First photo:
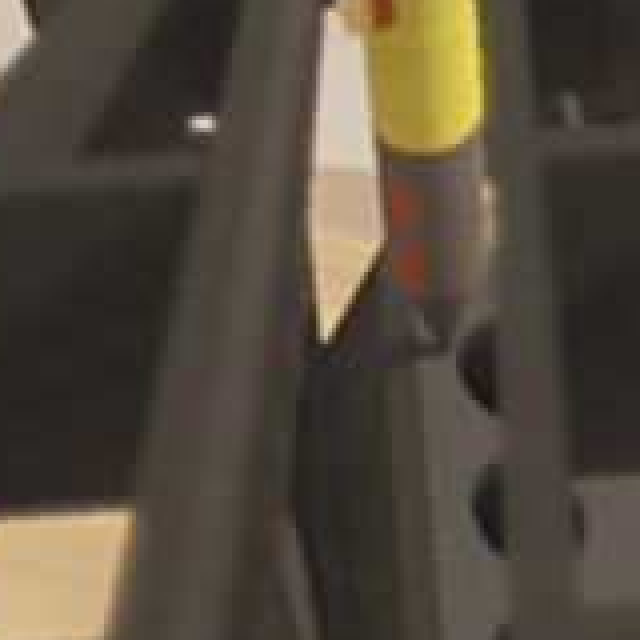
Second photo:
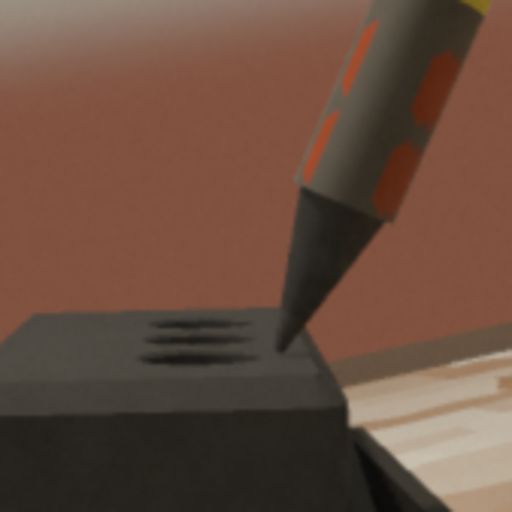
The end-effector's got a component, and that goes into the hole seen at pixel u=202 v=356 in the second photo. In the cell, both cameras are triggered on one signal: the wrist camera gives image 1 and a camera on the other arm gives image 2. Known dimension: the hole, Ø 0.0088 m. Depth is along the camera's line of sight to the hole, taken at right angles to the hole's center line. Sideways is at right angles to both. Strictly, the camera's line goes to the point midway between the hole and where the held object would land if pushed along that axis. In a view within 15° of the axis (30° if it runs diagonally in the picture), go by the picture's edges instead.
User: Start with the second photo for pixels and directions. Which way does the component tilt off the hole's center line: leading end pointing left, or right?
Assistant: left
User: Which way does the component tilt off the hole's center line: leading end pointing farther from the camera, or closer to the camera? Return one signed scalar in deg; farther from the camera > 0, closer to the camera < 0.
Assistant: 1
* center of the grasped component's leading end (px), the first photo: (445, 350)
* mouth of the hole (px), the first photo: (510, 368)
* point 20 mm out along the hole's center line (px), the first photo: (615, 204)
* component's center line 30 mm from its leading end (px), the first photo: (422, 80)
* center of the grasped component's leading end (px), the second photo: (278, 351)
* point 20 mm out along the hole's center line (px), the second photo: (195, 75)
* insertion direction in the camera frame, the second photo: [0.02, 1.00, 0.06]
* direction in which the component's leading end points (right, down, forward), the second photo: [-0.39, 0.92, 0.07]
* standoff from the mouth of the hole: 0.3 mm
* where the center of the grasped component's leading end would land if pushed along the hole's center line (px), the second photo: (278, 355)
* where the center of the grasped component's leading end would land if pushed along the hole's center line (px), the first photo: (444, 353)
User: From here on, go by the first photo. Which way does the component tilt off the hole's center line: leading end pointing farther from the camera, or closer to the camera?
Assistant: farther
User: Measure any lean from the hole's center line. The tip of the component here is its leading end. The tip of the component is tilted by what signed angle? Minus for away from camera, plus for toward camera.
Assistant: -13°
